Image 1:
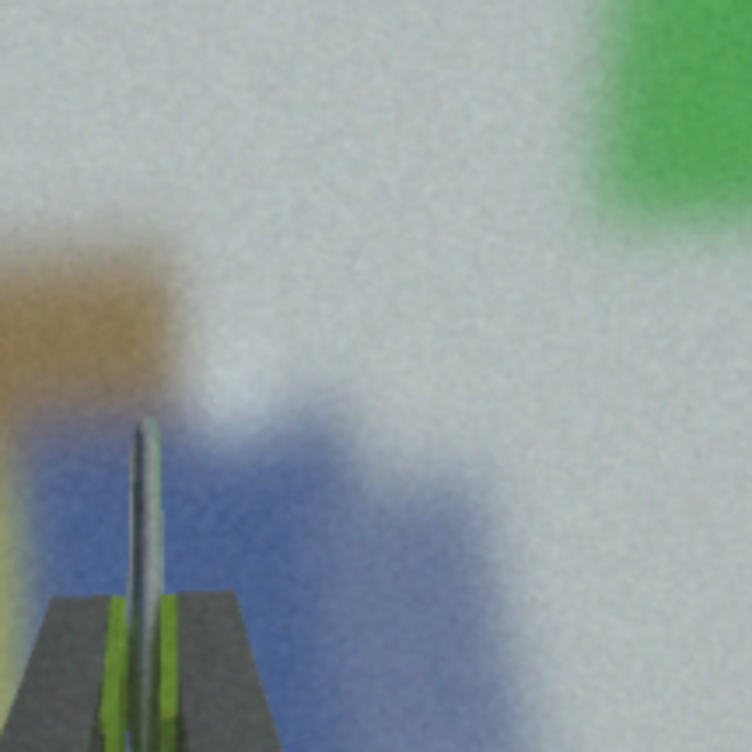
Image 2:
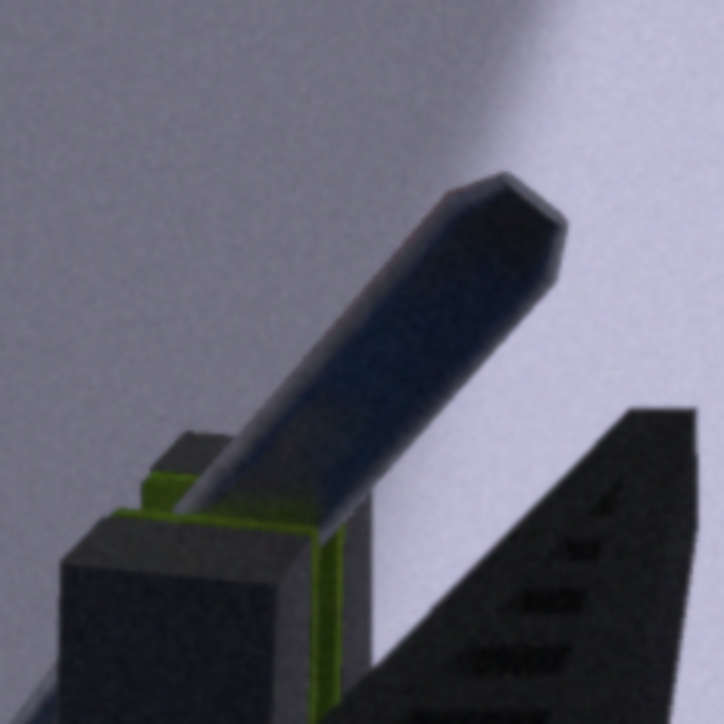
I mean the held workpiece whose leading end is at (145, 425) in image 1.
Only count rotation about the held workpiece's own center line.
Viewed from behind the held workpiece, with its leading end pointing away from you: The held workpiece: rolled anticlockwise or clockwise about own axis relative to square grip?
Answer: clockwise
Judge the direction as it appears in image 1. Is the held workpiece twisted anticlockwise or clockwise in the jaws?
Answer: clockwise
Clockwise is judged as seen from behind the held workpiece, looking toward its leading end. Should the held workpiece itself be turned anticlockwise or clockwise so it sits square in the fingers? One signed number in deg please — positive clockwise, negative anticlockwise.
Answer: -8.1
